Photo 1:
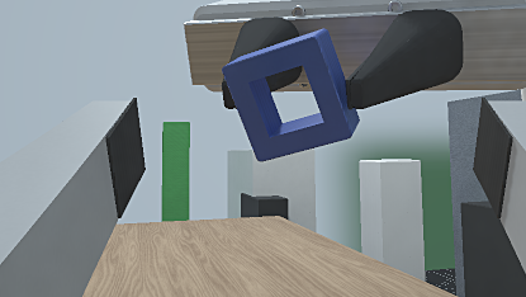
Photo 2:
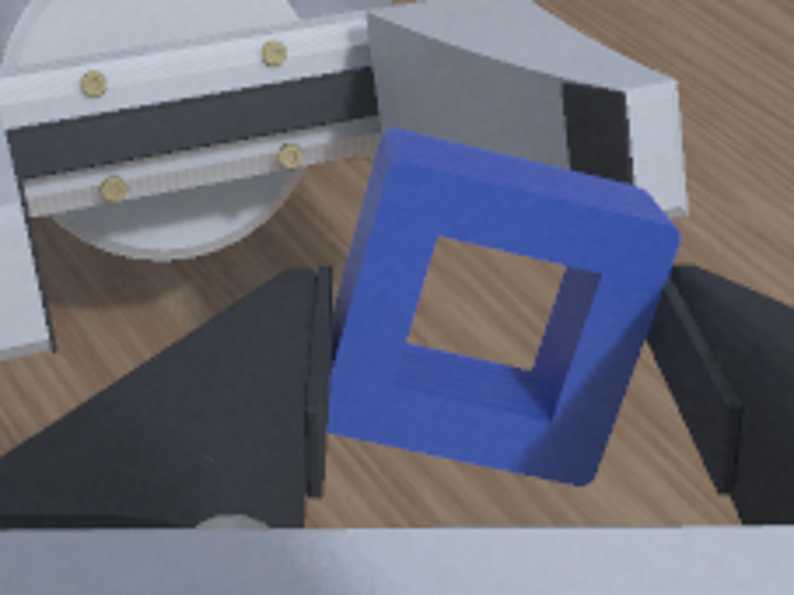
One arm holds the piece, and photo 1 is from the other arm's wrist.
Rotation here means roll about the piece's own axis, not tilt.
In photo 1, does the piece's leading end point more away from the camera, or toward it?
toward

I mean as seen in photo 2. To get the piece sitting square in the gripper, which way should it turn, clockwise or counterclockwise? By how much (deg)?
counterclockwise, 15 degrees
